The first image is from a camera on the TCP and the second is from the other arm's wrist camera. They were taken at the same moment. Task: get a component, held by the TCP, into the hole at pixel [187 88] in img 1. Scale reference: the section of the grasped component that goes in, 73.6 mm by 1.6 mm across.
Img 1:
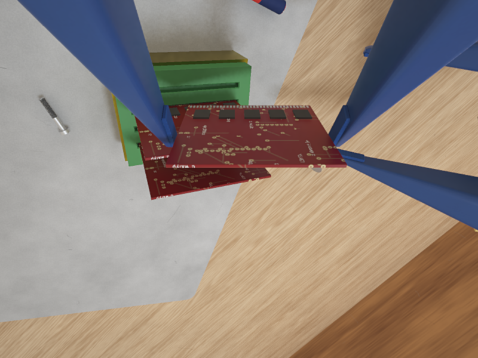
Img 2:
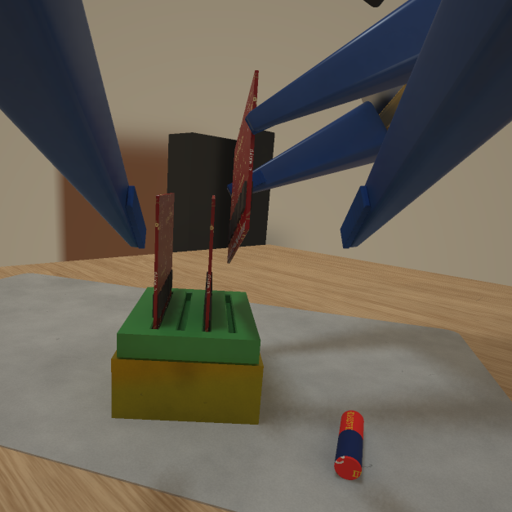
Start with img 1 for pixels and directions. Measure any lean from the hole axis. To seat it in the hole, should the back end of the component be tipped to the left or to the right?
right
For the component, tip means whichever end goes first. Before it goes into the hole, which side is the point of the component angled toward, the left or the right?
It's angled toward the right.
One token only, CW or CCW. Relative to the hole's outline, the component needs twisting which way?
CW
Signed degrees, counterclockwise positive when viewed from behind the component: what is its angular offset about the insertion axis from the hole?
+3
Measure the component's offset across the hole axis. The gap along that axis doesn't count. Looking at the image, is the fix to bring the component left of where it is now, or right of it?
The fix is to bring it left.
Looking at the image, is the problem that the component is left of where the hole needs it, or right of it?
It's right of it.
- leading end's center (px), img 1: (249, 106)
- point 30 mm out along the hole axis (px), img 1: (198, 104)
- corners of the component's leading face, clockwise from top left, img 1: (191, 105), (307, 105), (307, 107), (191, 107)
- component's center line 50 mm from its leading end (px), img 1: (253, 144)
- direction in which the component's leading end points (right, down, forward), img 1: [0.00, -0.55, 0.84]
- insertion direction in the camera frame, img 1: [-0.36, -0.54, 0.76]
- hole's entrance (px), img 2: (229, 310)
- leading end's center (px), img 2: (236, 249)
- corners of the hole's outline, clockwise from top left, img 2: (225, 294), (230, 294), (236, 332), (229, 332)
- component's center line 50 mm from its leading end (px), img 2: (242, 152)
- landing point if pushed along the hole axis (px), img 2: (230, 326)
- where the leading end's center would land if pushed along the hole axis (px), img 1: (227, 86)
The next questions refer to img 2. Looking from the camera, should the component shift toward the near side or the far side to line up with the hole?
Far side
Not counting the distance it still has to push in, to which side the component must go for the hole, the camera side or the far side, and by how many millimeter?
To the far side, 28.9 mm.
